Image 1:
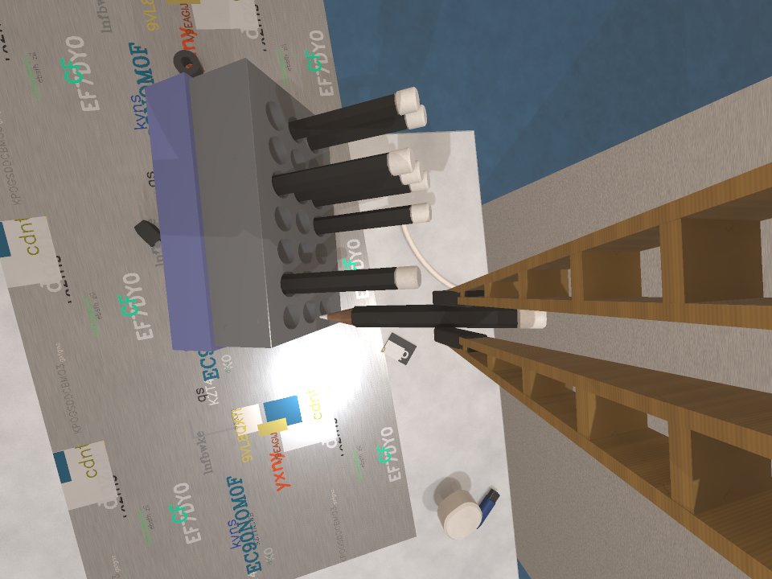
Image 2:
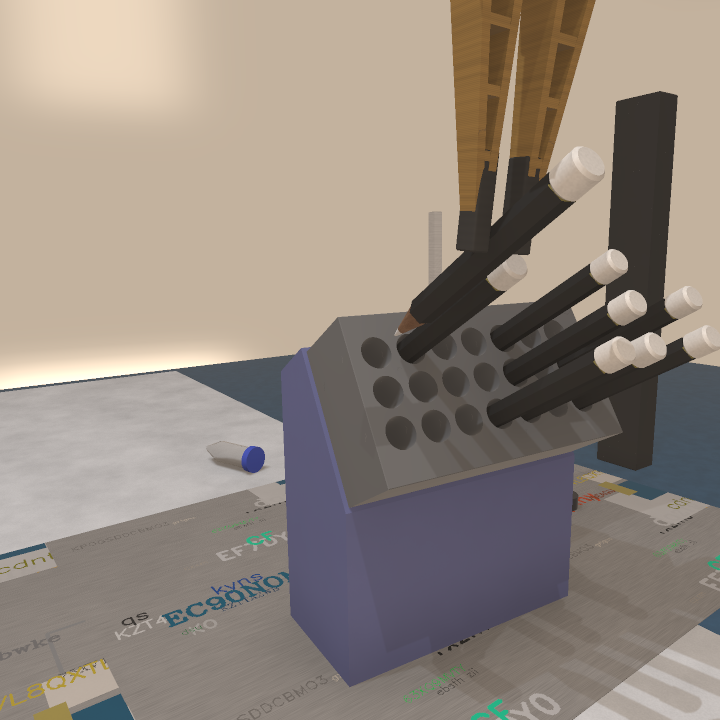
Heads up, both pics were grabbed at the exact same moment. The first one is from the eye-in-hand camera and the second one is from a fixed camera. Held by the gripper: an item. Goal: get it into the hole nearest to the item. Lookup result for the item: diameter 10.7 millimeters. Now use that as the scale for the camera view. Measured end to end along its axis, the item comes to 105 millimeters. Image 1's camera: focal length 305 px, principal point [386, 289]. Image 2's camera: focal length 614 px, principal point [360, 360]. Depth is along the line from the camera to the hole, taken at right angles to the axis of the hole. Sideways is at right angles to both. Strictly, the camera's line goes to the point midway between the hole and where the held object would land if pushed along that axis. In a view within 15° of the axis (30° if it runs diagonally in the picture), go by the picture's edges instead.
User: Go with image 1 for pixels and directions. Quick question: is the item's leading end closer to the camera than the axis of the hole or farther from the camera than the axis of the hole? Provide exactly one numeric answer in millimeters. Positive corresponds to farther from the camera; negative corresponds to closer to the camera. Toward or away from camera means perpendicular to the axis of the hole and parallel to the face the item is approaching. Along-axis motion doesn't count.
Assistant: 0.0
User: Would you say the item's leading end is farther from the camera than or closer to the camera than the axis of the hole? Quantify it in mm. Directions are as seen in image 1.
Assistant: 0.0 mm
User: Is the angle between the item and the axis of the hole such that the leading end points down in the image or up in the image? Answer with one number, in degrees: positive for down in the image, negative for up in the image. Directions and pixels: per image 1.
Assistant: 0
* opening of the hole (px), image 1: [291, 316]
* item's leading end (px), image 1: [320, 316]
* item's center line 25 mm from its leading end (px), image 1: [364, 316]
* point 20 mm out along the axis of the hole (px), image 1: [324, 316]
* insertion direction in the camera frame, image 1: [-0.94, 0.04, 0.34]
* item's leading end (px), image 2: [395, 335]
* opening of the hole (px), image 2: [376, 352]
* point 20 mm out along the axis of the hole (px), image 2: [399, 332]
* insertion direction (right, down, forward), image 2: [-0.42, 0.38, 0.82]
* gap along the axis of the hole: 17.6 mm
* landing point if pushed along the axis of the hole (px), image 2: [375, 352]
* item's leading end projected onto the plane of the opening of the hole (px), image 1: [291, 317]
